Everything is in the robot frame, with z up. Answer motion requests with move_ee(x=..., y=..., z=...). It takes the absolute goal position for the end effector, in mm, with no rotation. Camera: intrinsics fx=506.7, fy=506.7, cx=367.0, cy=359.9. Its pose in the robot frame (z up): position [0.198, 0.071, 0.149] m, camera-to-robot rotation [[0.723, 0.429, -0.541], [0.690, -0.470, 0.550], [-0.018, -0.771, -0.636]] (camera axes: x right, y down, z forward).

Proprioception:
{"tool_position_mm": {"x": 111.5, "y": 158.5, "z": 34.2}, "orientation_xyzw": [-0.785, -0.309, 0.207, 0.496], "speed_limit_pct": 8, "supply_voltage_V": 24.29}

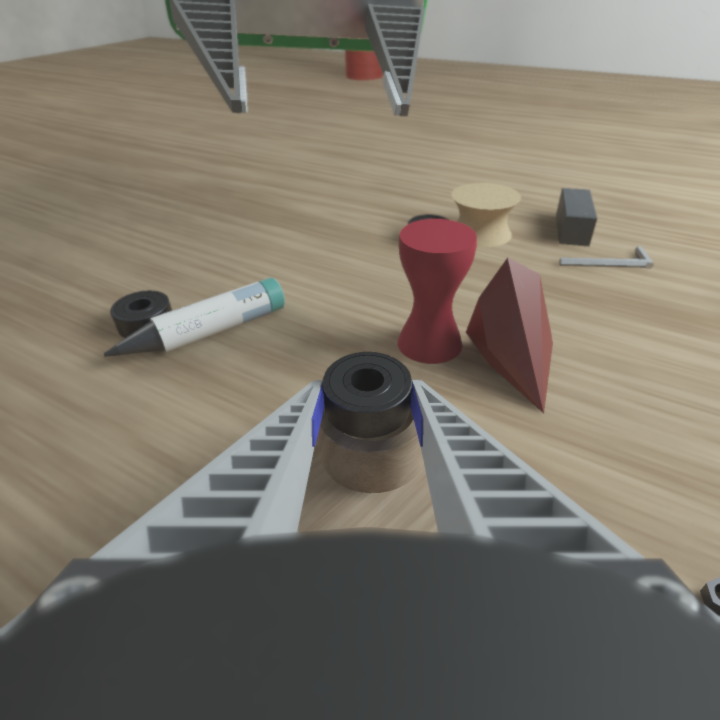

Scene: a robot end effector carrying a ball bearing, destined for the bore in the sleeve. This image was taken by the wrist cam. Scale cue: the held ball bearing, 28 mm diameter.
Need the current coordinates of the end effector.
{"x": 111.5, "y": 158.5, "z": 34.2}
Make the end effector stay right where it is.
move_ee(x=111.5, y=158.5, z=34.2)
